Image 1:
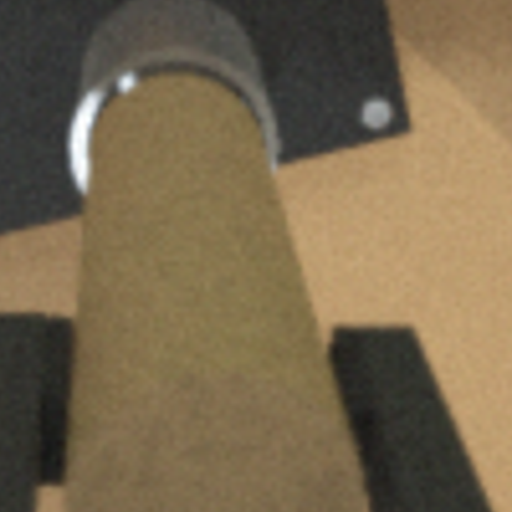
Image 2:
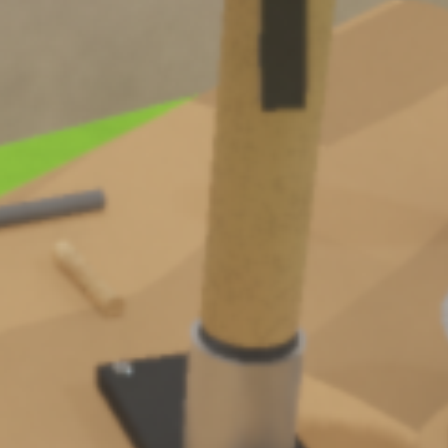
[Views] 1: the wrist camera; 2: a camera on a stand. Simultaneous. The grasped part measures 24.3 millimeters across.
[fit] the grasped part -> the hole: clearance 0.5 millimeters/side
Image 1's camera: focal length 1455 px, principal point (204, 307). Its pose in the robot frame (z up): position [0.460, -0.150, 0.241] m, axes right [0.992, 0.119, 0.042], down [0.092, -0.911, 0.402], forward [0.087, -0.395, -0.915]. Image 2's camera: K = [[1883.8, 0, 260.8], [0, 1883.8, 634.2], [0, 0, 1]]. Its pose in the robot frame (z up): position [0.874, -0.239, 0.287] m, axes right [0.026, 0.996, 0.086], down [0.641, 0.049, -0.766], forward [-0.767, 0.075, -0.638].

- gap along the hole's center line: 4 mm
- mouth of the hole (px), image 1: (175, 150)
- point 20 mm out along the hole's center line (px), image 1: (179, 198)
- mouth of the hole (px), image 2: (248, 335)
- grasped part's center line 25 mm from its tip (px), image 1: (183, 224)
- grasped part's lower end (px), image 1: (176, 160)
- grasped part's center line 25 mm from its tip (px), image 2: (258, 229)
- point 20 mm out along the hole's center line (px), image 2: (255, 263)
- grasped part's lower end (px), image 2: (249, 320)
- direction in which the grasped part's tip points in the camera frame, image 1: [-0.05, -0.40, 0.91]

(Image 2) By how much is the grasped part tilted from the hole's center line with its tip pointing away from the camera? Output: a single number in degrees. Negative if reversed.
1
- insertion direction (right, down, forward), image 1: [-0.04, -0.40, 0.91]
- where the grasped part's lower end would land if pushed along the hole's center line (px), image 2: (248, 335)
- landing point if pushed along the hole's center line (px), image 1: (175, 151)
